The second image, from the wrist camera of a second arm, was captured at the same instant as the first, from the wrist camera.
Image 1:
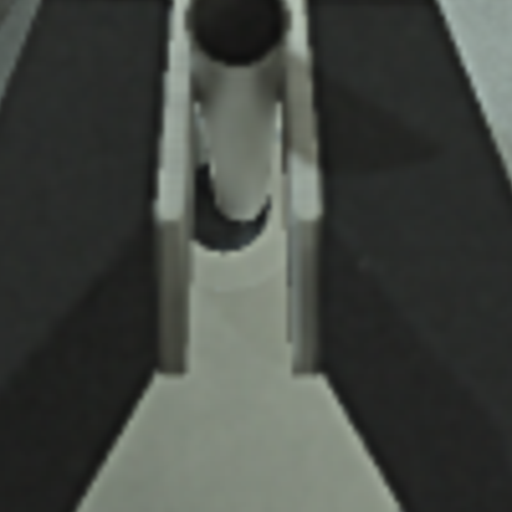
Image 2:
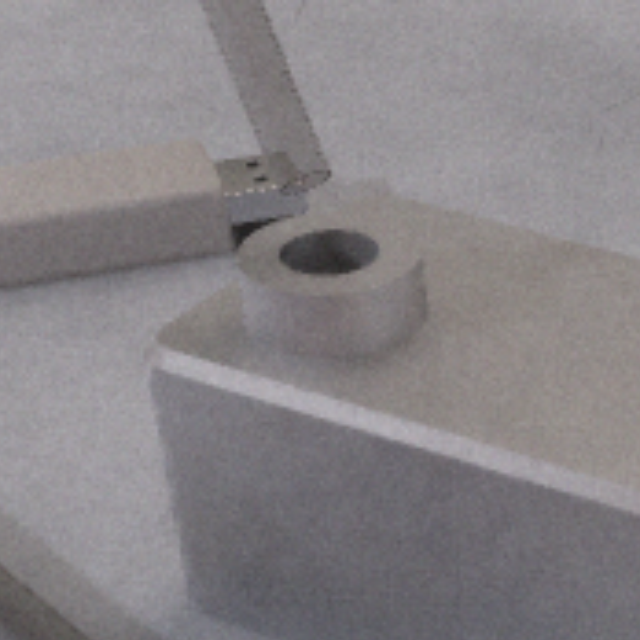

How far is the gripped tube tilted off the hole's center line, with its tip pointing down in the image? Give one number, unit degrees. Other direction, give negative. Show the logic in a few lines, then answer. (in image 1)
Tip at (241, 194)
50 mm back along its center line: (240, 145)
If it were straight, that would be at (241, 333)
The difference has a component of 180.5 px up in the image
At about 11.44 px/mm, that's 180.5 / 11.44 = 15.8 mm
Its tail end leans asin(15.8 / 50) = 18° that way, so its tip points down in the image
Answer: 18
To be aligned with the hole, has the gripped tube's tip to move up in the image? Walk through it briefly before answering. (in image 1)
Tip at (241, 194), hole at (224, 206)
Gap along the axis ≈ 6.4 mm
Pushed straight in, it lands at (240, 181)
Its miss has a component of 24.8 px up in the image
Scale that way ≈ 8.54 px/mm
Offset = 24.8 / 8.54 = 2.9 mm
Answer: No
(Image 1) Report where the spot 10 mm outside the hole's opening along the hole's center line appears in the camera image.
(223, 228)
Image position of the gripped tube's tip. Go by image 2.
(305, 182)
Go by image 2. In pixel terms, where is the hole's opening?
(329, 252)
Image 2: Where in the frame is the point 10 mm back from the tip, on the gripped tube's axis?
(266, 88)
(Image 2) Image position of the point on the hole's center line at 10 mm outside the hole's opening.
(318, 160)
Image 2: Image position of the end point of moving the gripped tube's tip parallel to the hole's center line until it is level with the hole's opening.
(312, 240)
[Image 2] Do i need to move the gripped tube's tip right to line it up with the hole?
Yes
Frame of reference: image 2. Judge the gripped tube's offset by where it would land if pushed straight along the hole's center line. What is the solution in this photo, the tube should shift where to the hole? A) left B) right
B
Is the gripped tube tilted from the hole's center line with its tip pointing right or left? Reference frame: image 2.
Right
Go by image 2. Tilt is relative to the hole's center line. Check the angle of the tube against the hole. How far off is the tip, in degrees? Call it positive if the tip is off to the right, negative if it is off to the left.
+16°
